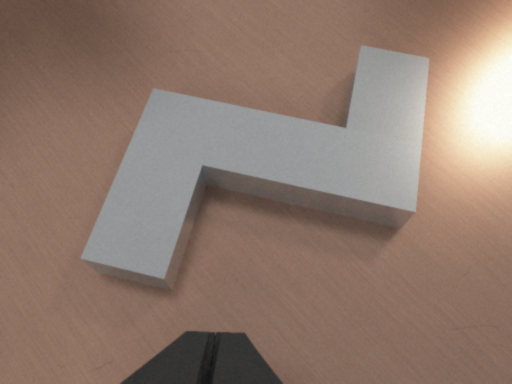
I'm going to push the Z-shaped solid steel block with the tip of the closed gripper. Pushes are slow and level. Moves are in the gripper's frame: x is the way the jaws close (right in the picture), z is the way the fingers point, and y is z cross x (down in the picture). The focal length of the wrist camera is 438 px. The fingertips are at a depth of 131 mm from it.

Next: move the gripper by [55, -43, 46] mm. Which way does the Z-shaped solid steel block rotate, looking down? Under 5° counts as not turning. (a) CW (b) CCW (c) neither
b
